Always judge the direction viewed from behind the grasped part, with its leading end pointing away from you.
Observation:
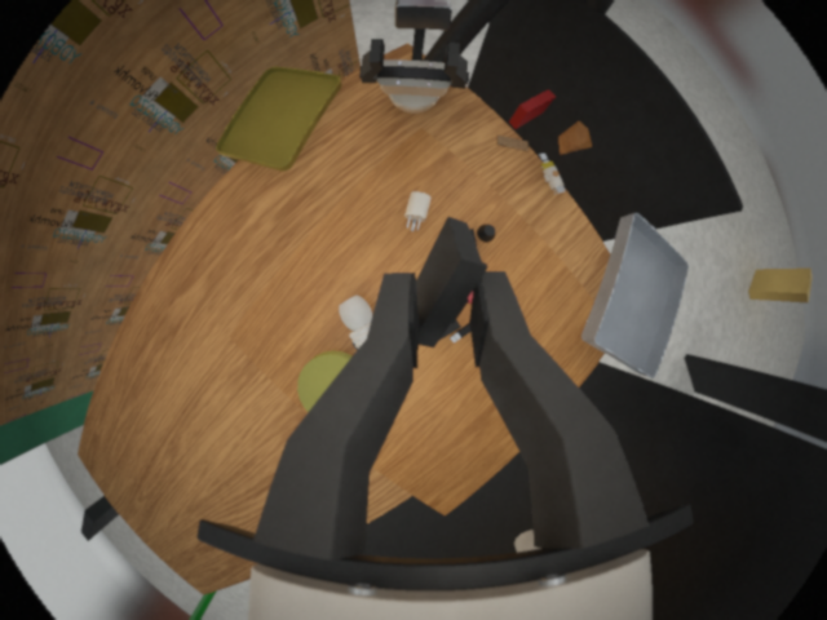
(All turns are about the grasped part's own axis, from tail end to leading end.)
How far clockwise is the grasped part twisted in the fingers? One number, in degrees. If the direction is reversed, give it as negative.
24
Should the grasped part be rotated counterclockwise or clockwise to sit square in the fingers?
counterclockwise
